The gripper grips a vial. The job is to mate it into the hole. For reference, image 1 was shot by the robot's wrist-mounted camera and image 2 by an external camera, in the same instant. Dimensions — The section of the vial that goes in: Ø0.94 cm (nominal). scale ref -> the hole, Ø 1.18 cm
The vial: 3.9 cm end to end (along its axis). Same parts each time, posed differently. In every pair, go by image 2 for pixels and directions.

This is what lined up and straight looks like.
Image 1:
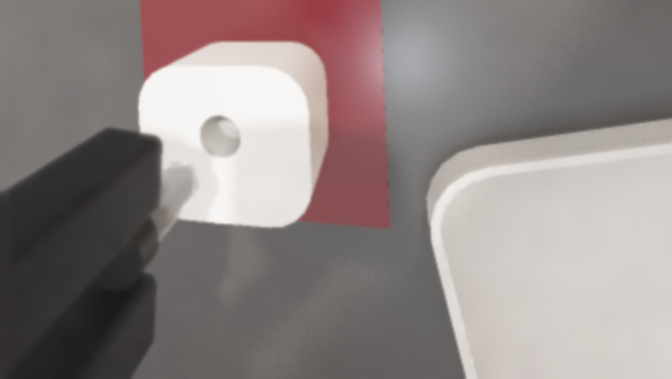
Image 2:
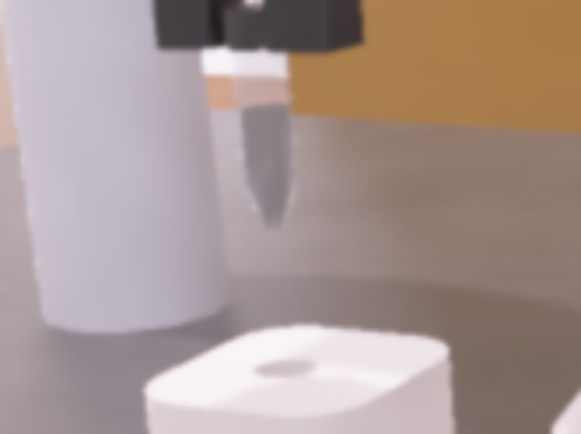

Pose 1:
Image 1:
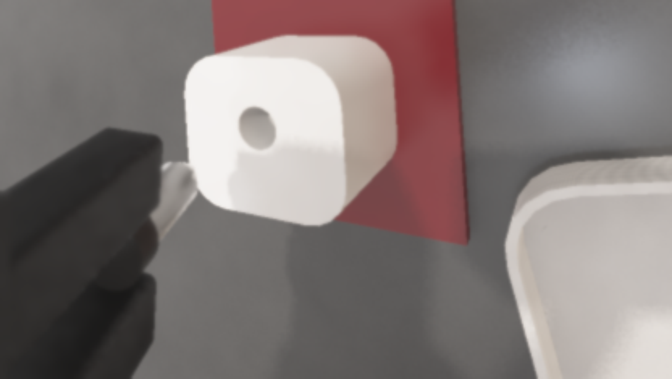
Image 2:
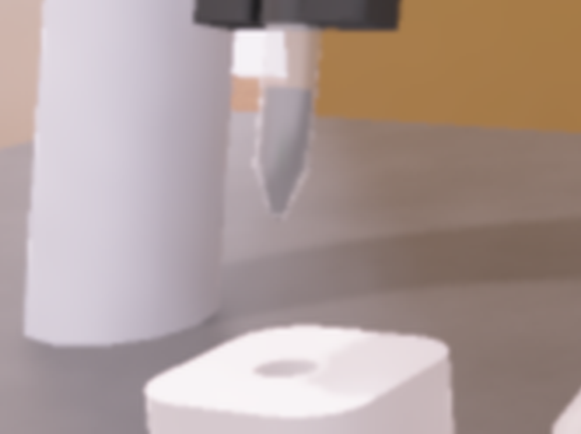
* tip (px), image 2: (277, 217)
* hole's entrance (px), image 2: (286, 368)
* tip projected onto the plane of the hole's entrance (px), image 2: (290, 373)
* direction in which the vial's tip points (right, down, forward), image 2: [-0.09, 1.00, 0.04]

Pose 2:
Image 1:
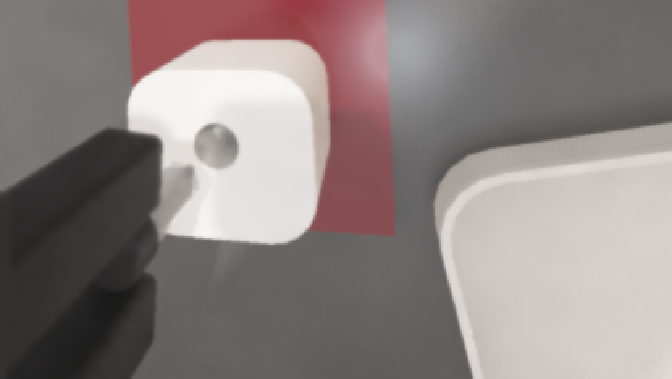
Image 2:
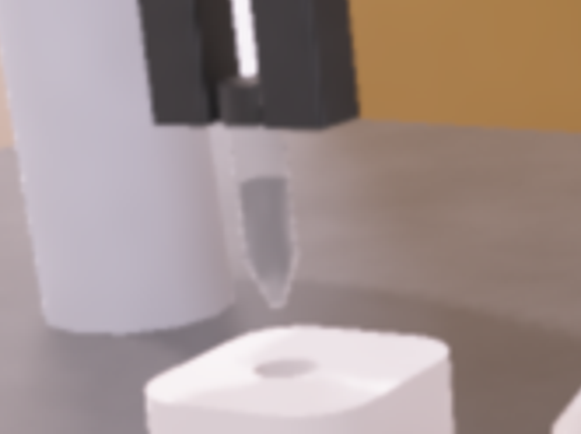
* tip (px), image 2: (276, 305)
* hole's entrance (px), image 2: (286, 368)
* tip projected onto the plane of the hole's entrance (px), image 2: (282, 373)
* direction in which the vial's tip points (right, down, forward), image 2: [0.12, 0.95, 0.27]

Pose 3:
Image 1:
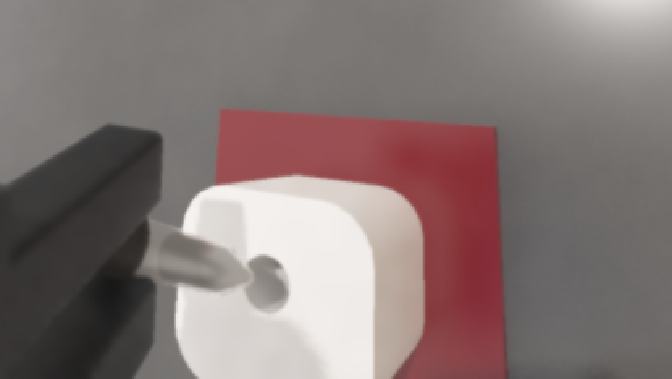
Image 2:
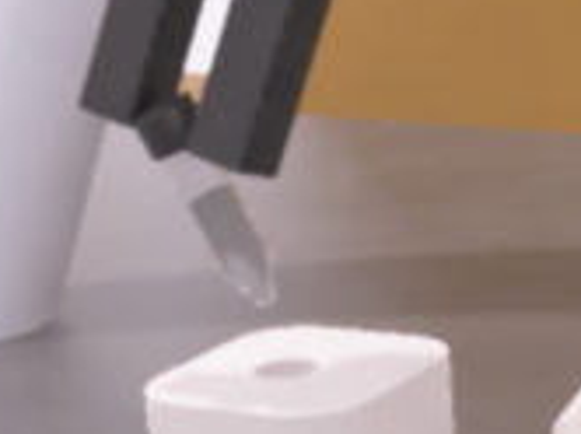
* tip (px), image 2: (269, 302)
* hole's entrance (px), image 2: (286, 368)
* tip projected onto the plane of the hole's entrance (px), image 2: (274, 363)
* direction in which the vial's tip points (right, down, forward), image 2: [0.47, 0.83, 0.29]

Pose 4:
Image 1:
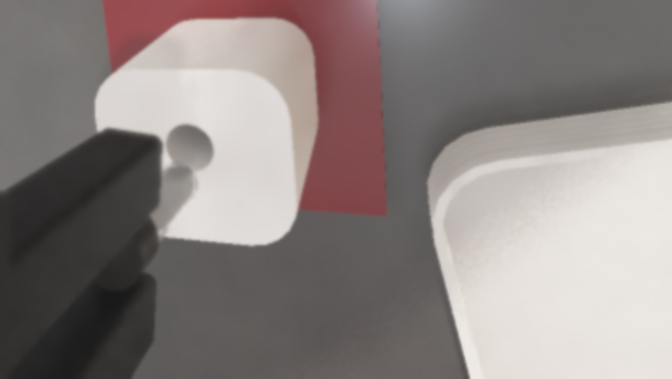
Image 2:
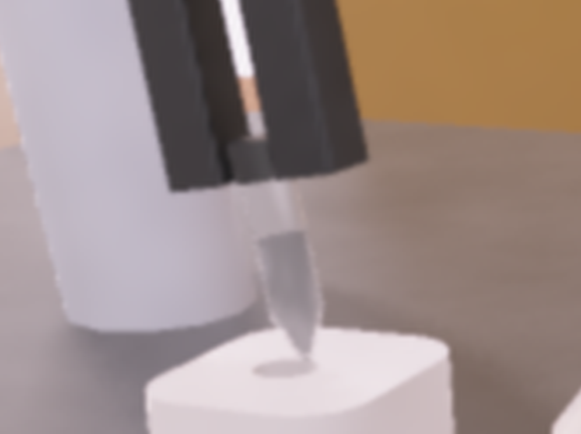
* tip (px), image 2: (306, 358)
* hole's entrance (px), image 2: (286, 368)
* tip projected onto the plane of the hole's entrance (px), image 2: (307, 369)
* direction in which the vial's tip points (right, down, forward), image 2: [0.21, 0.96, 0.18]

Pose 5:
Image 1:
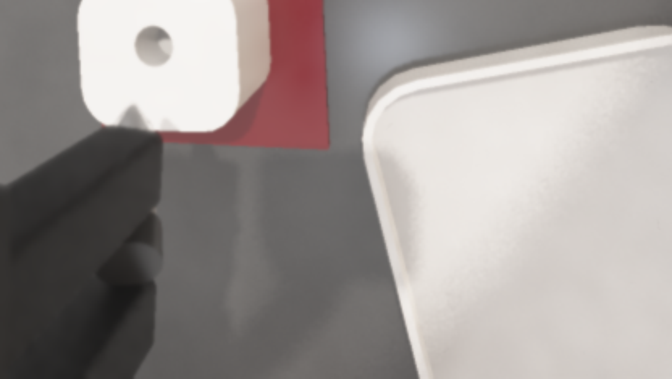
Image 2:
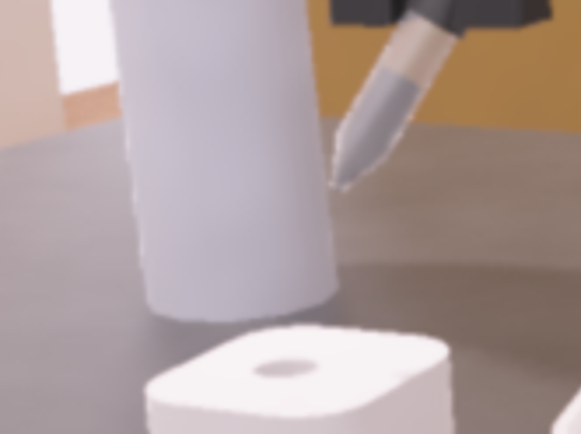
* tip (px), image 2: (337, 188)
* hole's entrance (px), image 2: (286, 368)
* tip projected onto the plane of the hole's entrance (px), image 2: (350, 360)
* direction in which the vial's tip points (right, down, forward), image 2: [-0.49, 0.85, 0.21]
